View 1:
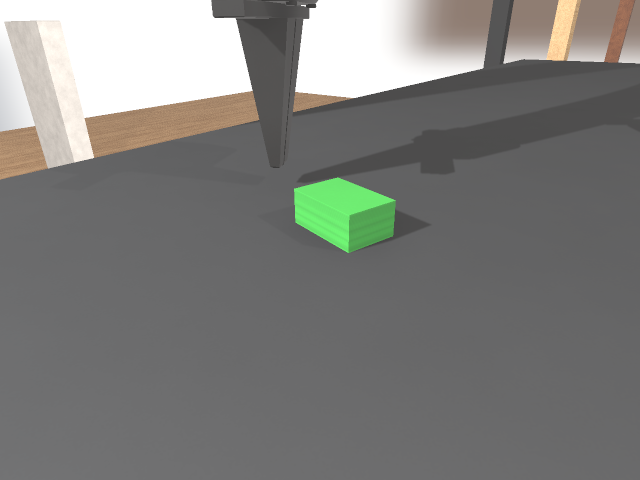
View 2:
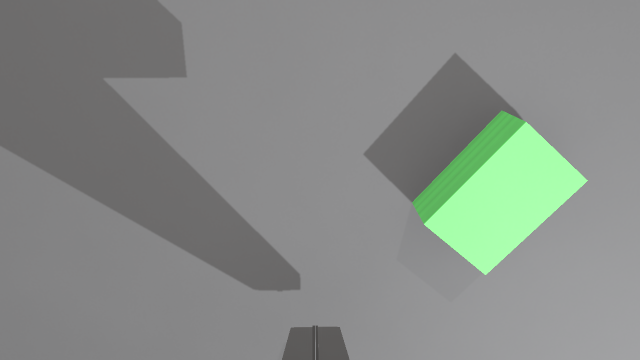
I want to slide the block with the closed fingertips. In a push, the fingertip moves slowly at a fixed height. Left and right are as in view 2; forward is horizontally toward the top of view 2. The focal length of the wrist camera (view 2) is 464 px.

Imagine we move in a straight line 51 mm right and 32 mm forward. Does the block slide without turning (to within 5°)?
No

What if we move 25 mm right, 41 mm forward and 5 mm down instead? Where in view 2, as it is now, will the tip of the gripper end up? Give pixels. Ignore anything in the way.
(403, 198)
